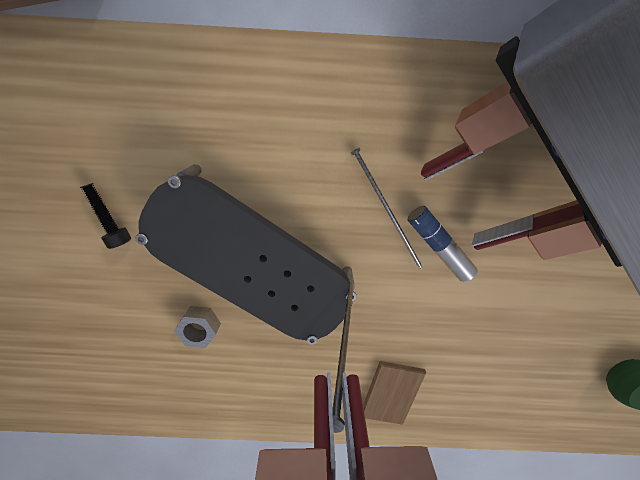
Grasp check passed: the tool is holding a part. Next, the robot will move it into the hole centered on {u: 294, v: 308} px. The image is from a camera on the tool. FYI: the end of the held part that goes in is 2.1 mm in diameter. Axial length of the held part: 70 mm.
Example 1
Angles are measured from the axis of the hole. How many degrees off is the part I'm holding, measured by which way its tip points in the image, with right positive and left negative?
8°
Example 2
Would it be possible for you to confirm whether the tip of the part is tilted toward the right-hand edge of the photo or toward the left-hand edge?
It is tilted toward the right-hand edge.
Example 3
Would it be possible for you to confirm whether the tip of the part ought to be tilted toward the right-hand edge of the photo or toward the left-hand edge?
It ought to be tilted toward the left-hand edge.
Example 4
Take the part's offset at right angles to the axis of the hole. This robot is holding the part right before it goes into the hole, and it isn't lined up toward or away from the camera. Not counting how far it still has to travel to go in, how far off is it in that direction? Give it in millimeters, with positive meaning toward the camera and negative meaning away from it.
+15.9 mm
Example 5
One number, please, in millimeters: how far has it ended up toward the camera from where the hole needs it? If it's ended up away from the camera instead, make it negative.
+15.9 mm
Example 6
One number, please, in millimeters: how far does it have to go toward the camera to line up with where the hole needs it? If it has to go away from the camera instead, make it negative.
-15.9 mm
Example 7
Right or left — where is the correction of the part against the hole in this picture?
Left
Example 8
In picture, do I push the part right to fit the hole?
No
